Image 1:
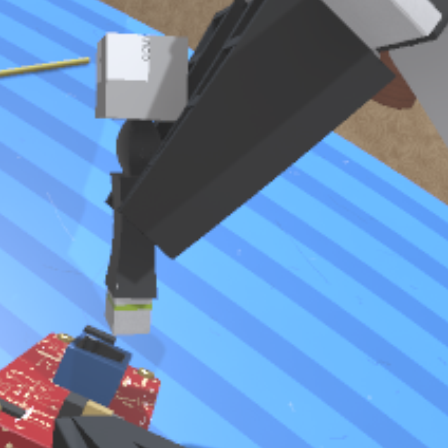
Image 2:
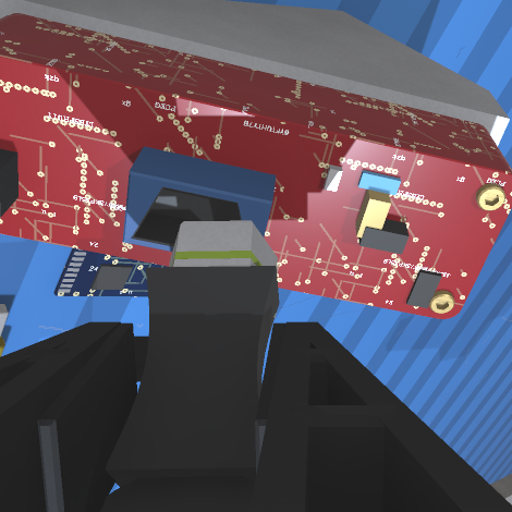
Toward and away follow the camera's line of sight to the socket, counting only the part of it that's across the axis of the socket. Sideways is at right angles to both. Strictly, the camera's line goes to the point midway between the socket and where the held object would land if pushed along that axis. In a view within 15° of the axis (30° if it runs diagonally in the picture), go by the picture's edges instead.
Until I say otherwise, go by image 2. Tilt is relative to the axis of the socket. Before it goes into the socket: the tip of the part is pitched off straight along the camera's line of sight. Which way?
Toward the lens
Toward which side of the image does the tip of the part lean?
Left
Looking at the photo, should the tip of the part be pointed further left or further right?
It should be pointed further right.
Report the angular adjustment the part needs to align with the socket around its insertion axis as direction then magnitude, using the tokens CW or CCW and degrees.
CW 14
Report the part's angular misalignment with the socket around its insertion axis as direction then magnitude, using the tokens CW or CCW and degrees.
CCW 14
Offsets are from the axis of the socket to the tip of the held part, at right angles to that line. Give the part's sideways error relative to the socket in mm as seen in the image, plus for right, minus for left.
+5 mm
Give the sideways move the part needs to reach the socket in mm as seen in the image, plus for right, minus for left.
-5 mm
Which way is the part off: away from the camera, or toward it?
toward
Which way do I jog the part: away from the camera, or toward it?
away
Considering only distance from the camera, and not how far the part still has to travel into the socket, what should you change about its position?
Move it farther from the camera
